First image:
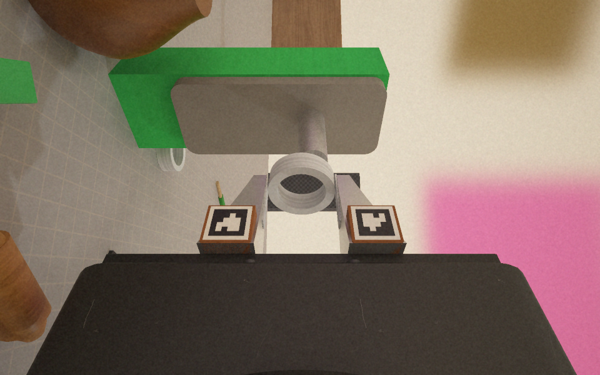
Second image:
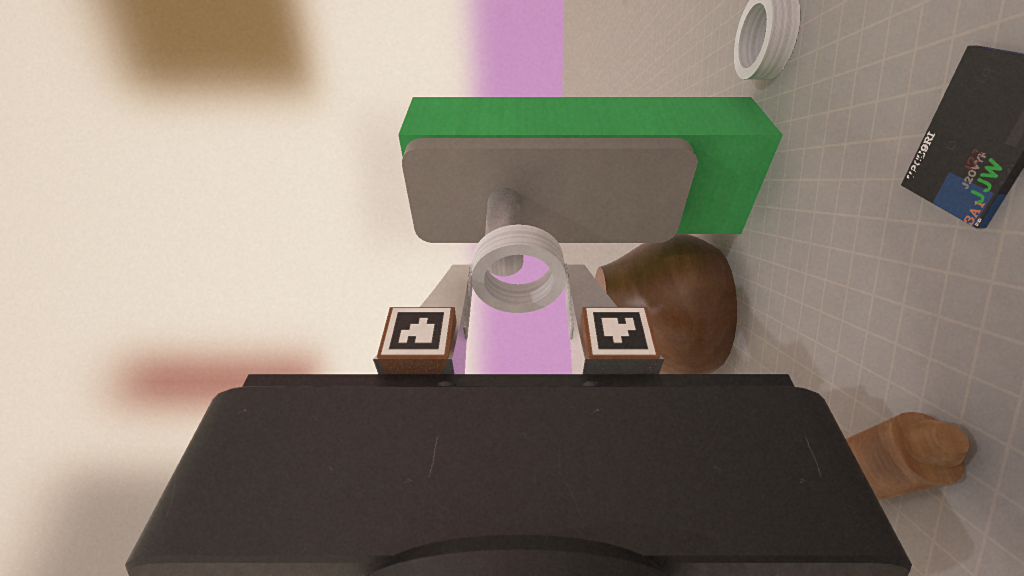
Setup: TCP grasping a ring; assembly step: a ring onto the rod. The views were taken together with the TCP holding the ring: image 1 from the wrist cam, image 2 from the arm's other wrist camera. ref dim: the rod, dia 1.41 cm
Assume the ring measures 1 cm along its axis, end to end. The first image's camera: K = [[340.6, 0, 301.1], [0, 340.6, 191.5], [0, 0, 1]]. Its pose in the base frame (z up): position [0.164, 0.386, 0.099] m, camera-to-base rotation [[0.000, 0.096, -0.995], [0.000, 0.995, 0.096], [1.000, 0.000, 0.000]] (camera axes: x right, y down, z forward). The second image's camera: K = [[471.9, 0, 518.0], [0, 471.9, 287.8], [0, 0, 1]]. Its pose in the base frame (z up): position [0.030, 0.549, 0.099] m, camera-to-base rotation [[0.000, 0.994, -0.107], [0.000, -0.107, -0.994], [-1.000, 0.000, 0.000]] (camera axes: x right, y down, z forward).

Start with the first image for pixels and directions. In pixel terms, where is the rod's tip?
[312, 161]
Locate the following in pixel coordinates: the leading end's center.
[301, 177]
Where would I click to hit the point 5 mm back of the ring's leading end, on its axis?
[301, 184]
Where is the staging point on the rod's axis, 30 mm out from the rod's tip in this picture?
[314, 209]
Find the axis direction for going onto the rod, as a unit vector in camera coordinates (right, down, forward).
[0.00, -0.70, 0.71]
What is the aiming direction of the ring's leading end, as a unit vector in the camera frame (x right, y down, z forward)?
[0.01, -0.70, 0.71]
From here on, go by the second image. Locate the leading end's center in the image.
[518, 260]
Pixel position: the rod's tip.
[503, 261]
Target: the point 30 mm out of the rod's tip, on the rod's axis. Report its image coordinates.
[500, 327]
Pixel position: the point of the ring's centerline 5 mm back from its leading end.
[518, 270]
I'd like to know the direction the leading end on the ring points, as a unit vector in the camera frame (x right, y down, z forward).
[-0.01, -0.70, 0.71]
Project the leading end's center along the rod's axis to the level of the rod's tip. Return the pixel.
[518, 250]
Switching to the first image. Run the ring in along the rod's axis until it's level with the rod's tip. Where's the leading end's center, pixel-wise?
[301, 170]
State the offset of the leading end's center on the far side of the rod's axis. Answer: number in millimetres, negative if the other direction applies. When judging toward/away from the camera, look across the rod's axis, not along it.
5.0
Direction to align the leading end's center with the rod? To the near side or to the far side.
Near side
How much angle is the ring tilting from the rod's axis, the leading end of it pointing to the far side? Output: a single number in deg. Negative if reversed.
0
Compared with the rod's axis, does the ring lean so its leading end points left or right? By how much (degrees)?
Right, 1°
